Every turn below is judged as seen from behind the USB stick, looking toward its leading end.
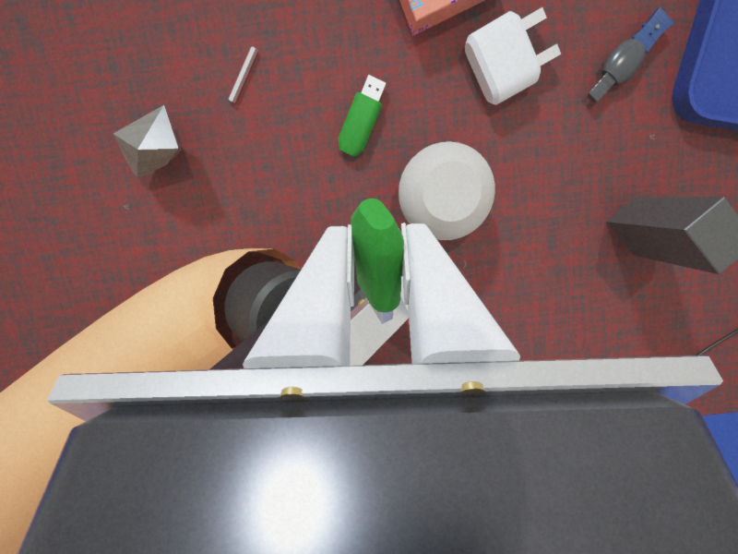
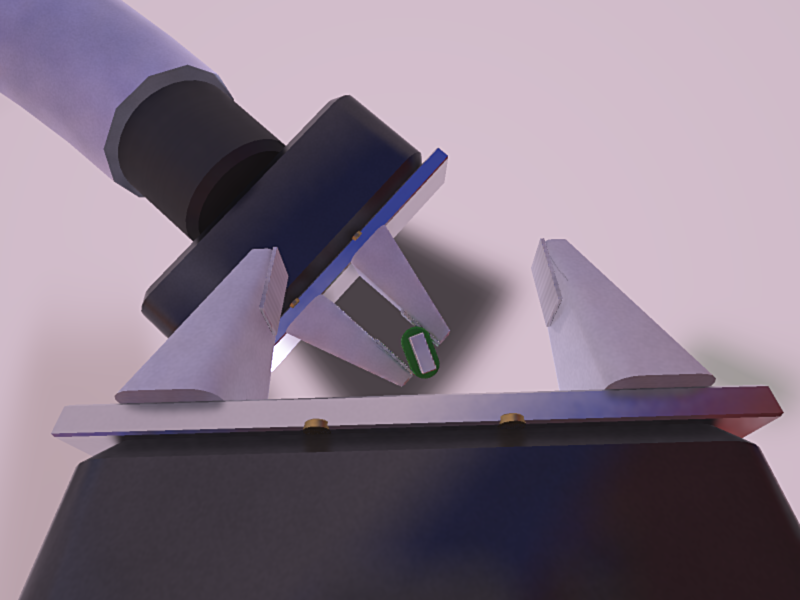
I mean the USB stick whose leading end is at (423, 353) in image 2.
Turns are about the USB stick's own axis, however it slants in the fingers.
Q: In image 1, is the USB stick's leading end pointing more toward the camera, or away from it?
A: Away
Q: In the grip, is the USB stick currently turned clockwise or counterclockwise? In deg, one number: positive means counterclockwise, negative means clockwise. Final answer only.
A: 28
